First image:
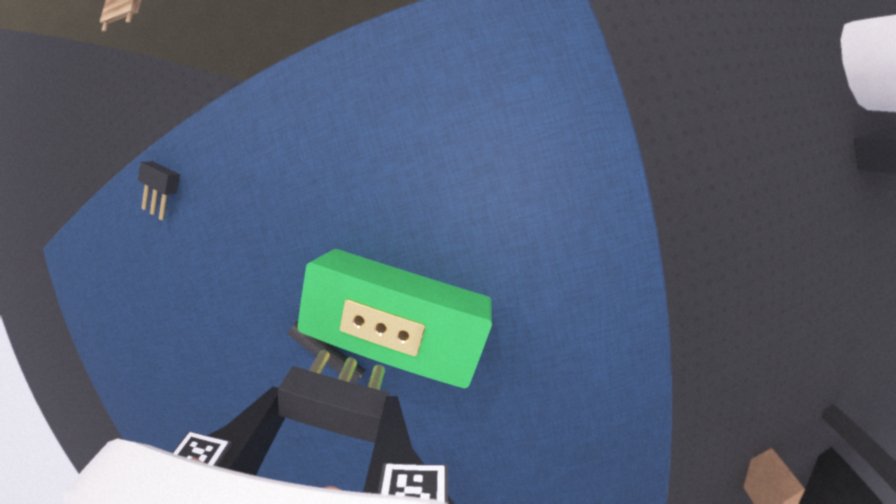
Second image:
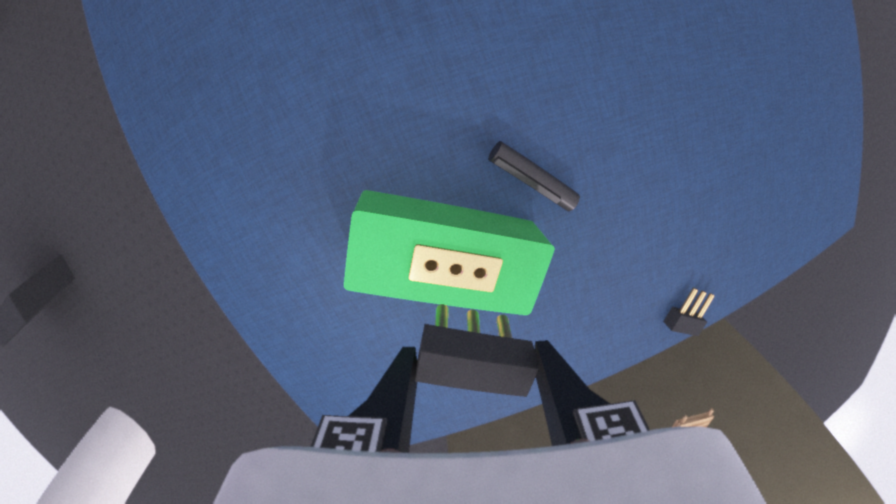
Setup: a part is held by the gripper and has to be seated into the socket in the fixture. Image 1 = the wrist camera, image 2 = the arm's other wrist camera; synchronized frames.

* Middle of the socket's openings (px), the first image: (380, 328)
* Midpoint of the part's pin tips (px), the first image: (351, 362)
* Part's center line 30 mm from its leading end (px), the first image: (332, 407)
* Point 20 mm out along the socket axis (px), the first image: (368, 346)
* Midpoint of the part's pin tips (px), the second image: (472, 314)
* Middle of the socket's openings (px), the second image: (456, 270)
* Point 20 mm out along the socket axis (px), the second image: (461, 292)
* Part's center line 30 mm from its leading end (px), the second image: (476, 364)
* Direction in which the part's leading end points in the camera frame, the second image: [0.02, -0.38, 0.92]
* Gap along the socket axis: 36.3 mm
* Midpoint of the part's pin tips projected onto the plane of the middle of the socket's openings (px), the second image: (461, 270)
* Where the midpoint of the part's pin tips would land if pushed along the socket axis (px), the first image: (375, 327)
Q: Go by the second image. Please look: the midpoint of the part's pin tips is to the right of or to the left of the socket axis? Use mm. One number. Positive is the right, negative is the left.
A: 2.3
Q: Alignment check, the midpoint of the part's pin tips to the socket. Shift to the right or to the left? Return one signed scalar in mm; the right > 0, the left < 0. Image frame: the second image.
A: -2.3
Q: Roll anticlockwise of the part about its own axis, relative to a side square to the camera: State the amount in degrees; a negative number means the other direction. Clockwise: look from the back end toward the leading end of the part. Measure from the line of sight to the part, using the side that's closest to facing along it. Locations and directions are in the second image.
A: -17
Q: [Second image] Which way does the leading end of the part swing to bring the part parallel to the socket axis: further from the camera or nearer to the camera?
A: Nearer
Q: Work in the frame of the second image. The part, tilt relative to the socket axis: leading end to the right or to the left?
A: Right
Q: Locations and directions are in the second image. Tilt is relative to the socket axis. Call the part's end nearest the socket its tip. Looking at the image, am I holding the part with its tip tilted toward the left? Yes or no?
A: No
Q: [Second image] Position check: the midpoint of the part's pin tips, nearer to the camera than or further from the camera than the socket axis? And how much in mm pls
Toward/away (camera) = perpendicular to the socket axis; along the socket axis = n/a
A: Further, 0.9 mm
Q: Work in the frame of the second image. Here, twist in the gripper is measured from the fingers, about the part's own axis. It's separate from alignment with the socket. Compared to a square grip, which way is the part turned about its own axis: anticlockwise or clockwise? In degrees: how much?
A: Clockwise, 14°
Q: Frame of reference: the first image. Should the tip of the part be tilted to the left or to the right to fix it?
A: The tip should be tilted to the right.
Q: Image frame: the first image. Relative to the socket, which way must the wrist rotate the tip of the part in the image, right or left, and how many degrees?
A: Right, 6 degrees
